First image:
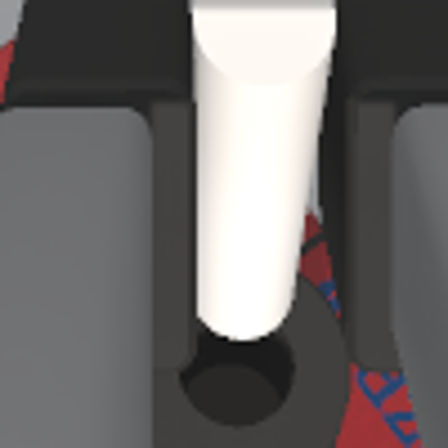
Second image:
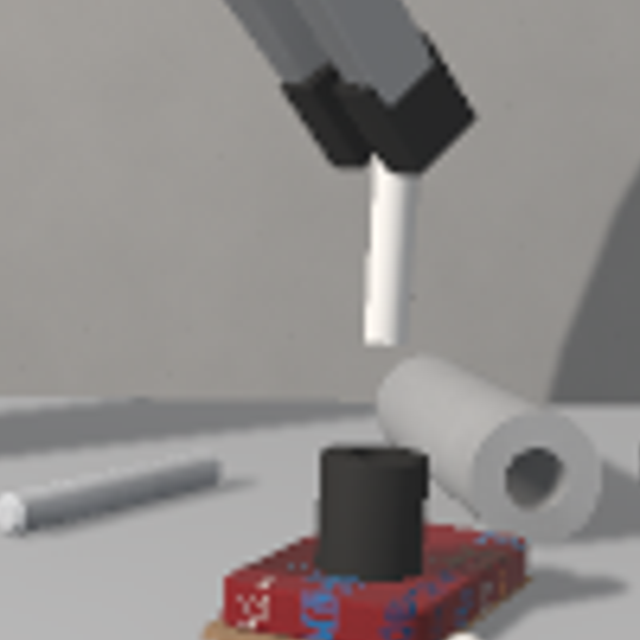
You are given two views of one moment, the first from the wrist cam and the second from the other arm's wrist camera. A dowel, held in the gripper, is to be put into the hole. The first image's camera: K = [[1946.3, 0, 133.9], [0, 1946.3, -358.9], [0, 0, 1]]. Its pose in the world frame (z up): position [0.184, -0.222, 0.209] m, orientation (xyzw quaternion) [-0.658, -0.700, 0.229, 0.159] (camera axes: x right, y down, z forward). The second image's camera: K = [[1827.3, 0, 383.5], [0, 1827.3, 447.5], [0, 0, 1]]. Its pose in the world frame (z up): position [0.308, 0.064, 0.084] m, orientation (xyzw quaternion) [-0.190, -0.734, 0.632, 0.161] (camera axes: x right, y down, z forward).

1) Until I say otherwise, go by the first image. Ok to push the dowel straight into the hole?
Yes. It's lined up and straight, so slide it straight in.
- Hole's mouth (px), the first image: [236, 365]
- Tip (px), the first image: [241, 286]
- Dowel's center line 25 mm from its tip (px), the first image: [250, 177]
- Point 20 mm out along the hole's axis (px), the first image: [242, 298]
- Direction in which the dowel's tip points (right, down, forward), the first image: [0.02, 0.57, 0.82]
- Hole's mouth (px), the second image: [375, 453]
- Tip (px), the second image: [386, 341]
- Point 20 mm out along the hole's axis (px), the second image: [383, 346]
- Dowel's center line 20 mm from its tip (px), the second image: [393, 232]
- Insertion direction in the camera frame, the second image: [-0.07, 0.98, 0.17]
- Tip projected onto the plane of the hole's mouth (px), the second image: [378, 453]
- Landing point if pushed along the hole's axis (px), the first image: [234, 357]
